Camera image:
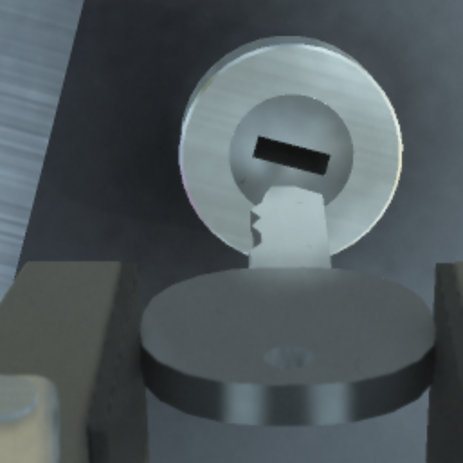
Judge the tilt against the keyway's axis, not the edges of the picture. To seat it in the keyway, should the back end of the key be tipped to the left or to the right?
right

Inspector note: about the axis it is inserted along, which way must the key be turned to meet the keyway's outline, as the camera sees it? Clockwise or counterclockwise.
clockwise

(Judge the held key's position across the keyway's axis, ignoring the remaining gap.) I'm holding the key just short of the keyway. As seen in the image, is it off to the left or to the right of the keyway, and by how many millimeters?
To the left, 1 mm

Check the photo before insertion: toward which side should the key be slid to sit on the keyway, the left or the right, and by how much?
The right, 1 mm

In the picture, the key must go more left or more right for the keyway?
More right

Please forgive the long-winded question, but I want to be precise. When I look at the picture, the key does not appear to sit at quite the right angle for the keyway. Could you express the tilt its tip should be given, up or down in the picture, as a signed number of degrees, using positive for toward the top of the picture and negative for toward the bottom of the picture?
-5°

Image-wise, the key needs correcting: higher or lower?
Higher
